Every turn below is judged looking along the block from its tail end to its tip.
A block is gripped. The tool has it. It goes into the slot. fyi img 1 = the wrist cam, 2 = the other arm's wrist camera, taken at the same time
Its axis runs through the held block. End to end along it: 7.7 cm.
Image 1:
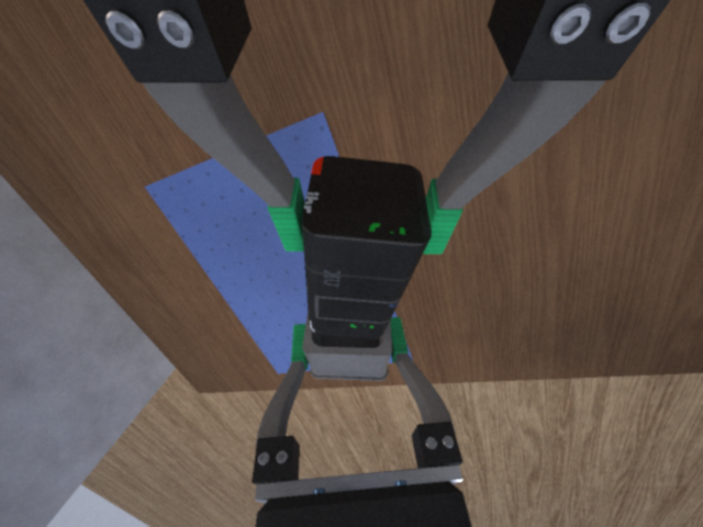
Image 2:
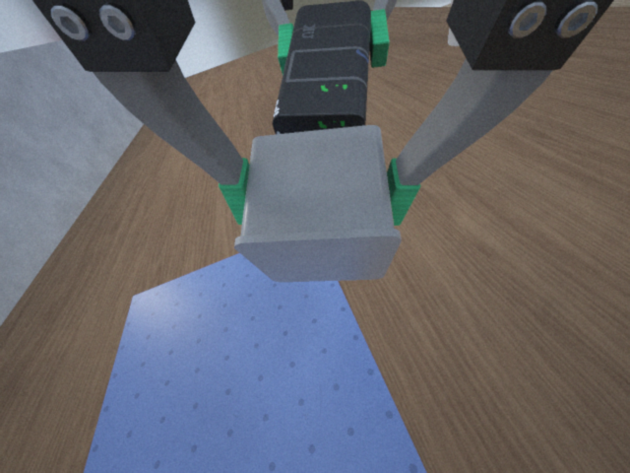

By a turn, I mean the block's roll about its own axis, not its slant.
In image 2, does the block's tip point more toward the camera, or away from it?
Toward
